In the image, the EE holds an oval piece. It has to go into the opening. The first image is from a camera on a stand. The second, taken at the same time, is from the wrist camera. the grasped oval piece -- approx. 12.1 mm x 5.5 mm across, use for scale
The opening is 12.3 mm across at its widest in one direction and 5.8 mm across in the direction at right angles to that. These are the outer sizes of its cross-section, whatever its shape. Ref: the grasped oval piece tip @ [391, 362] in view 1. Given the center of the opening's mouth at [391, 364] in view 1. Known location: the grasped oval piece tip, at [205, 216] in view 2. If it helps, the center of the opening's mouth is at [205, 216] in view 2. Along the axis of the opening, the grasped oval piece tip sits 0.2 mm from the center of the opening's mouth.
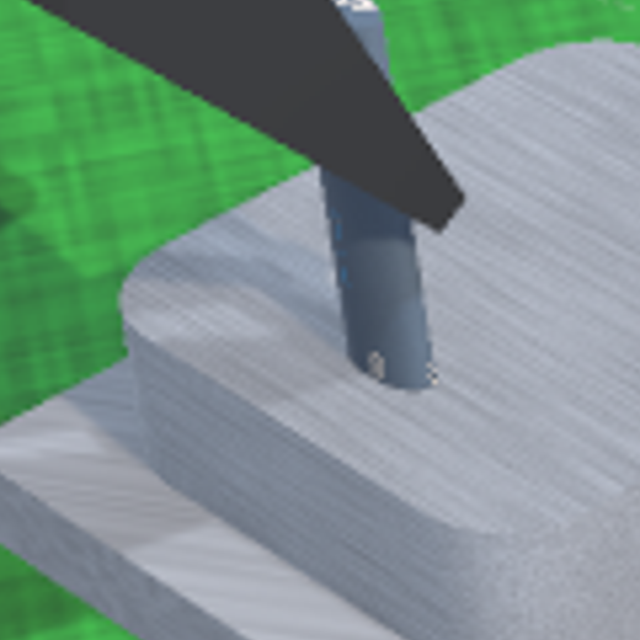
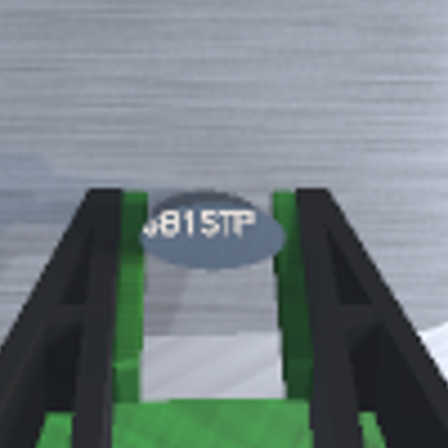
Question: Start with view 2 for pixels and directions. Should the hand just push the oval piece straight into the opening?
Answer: Yes. It's lined up and straight, so guide it straight in.

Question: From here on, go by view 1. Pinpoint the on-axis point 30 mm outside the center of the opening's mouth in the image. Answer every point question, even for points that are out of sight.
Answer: [356, 112]

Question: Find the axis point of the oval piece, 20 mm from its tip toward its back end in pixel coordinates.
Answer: [365, 197]

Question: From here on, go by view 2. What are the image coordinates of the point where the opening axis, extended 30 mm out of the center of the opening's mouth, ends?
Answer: [211, 226]

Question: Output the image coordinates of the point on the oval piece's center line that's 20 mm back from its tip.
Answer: [208, 224]

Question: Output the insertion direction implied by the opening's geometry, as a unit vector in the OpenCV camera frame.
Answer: [-0.07, 0.06, 1.00]

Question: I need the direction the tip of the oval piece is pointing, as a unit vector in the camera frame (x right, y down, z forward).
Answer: [-0.06, 0.05, 1.00]

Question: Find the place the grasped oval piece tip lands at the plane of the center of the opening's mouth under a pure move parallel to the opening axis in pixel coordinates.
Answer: [205, 216]

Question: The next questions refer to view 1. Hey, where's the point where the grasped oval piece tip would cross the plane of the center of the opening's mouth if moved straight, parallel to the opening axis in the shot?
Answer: [391, 364]

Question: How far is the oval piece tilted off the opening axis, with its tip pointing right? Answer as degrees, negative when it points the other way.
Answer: 1

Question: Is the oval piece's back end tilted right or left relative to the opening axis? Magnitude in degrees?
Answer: 1° left
